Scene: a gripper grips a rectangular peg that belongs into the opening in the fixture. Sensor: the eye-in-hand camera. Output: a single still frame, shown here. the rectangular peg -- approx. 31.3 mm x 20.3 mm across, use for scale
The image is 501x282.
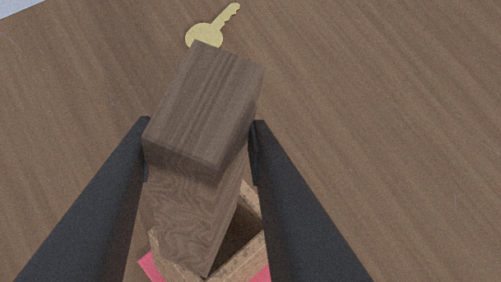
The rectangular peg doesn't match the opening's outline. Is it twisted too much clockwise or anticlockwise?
anticlockwise
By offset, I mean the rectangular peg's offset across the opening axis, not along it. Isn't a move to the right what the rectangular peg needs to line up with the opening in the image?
Yes
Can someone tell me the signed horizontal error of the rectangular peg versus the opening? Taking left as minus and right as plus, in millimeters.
-7.3 mm
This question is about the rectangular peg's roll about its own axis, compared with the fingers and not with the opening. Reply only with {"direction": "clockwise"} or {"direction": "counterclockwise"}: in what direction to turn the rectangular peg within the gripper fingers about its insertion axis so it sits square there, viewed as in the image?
{"direction": "counterclockwise"}
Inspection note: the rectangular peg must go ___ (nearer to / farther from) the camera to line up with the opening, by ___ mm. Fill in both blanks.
Farther from, 3.4 mm
